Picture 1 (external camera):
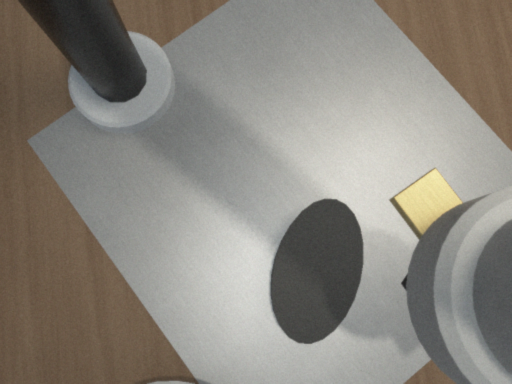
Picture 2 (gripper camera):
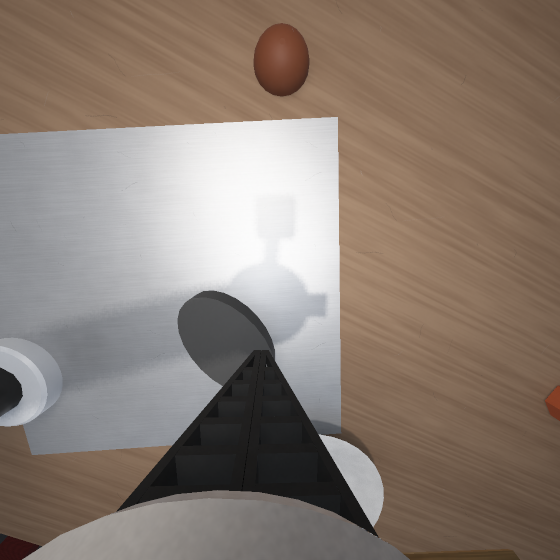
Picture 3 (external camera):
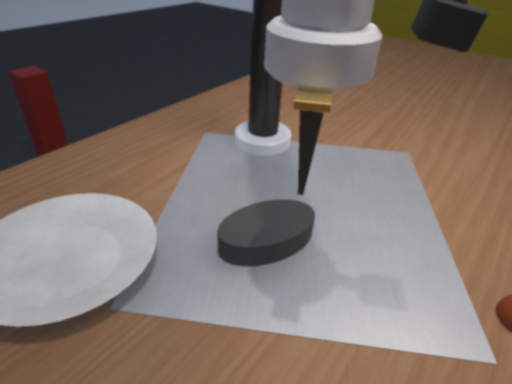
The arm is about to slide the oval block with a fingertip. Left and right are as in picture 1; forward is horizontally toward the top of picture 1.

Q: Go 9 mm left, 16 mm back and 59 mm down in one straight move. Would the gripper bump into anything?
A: No.
